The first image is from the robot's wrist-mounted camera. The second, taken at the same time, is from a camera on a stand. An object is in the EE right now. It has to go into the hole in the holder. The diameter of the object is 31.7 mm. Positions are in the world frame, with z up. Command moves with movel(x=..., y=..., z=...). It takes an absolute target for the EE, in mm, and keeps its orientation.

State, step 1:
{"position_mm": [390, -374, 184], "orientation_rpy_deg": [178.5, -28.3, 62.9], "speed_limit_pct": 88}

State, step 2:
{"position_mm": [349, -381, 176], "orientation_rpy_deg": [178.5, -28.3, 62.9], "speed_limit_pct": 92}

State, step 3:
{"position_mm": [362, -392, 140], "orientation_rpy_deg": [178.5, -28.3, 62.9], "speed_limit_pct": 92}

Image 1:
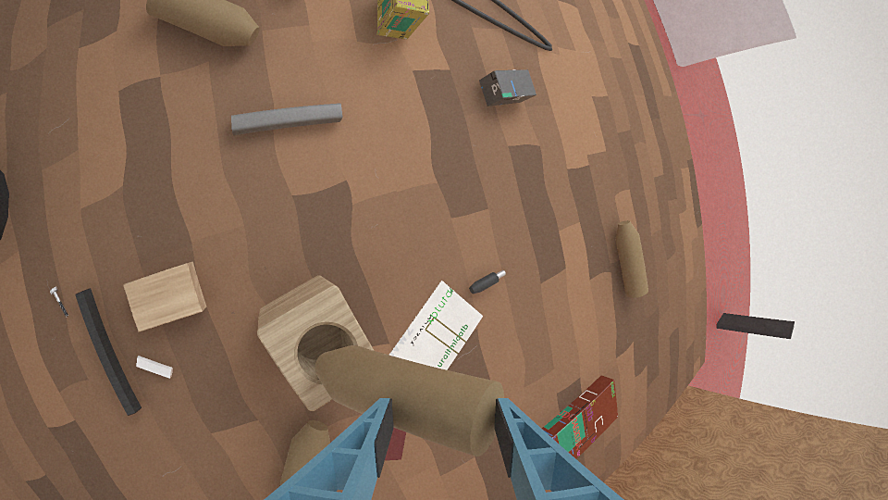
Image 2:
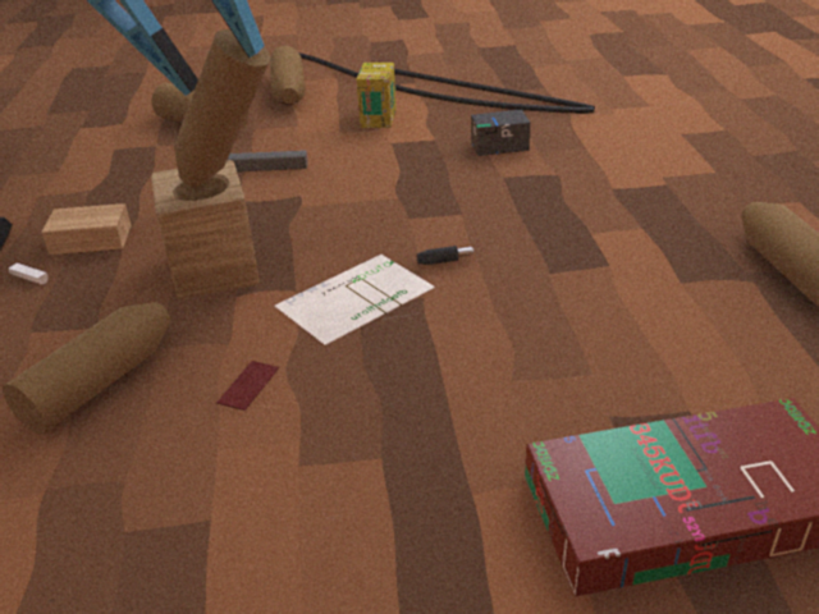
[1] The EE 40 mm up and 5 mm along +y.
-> movel(x=362, y=-387, z=180)
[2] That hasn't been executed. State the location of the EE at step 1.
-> [390, -374, 184]
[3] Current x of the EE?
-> 362 mm
